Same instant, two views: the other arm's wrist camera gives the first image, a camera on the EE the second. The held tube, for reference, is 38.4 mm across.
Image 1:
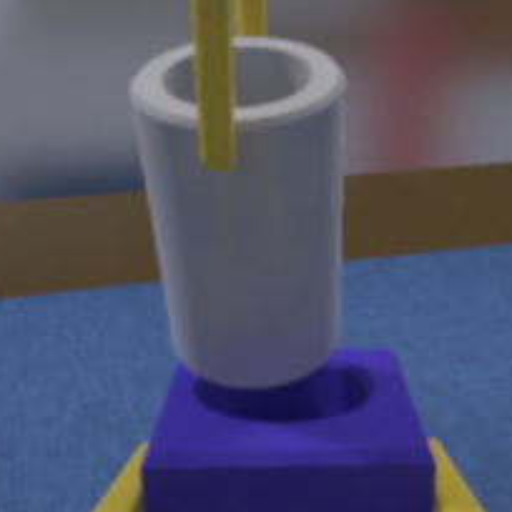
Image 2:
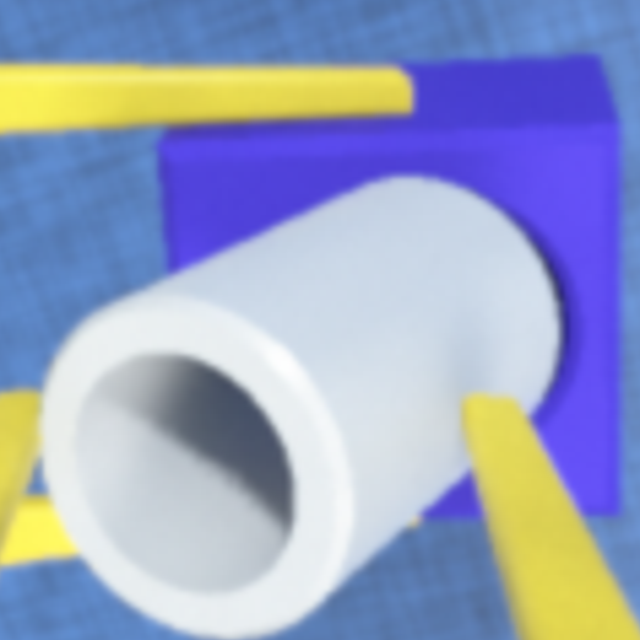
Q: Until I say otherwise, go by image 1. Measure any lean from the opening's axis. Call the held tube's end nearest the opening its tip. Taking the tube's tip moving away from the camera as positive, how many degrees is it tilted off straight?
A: 22°
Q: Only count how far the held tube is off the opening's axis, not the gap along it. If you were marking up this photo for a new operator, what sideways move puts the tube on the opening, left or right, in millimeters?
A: Right, 6.4 mm
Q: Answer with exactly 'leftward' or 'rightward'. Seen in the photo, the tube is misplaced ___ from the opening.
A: leftward
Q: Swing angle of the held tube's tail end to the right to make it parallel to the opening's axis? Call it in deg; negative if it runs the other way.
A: 1
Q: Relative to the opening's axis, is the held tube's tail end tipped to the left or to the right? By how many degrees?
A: left, 1 deg
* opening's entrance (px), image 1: (284, 384)
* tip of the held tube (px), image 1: (256, 331)
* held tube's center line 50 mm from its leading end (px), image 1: (240, 123)
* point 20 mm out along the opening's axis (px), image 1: (283, 303)
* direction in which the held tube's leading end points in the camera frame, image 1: [0.03, 0.72, 0.70]
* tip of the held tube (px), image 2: (419, 319)
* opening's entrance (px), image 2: (426, 333)
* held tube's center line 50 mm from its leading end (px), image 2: (226, 445)
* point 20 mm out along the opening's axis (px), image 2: (418, 381)
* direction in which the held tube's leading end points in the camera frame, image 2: [0.49, -0.29, 0.82]
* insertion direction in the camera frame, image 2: [0.14, -0.32, 0.94]
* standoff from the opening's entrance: 13.5 mm
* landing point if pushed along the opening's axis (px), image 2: (424, 289)
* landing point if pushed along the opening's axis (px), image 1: (257, 385)
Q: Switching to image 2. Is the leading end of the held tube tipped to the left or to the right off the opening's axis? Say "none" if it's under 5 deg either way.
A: right
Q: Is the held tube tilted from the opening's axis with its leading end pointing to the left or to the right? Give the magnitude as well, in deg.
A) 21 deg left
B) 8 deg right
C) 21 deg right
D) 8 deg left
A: C
